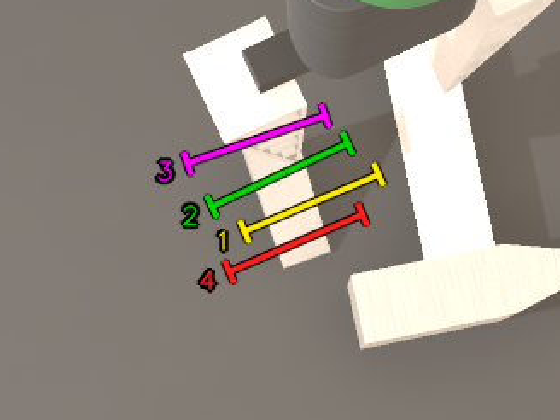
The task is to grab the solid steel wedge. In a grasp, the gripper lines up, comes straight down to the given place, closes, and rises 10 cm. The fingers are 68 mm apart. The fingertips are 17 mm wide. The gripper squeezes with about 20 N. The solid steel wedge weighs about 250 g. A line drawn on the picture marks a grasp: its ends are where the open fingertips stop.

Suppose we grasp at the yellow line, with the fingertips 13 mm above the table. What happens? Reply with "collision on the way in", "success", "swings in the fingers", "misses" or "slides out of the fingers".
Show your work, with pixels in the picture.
Open fingertips: (244, 231) and (378, 174)
Way in: clear.
The fingers overlap it by 13 mm from their tips.
Width at the pads: 24 mm
Once gripped, the pads press on it about 5° from head-on.
Weight: about 250 g
Center of mass: (280, 181), 14 mm horizontally from the middle of where it's gripped
The pads can hold that.
Answer: success
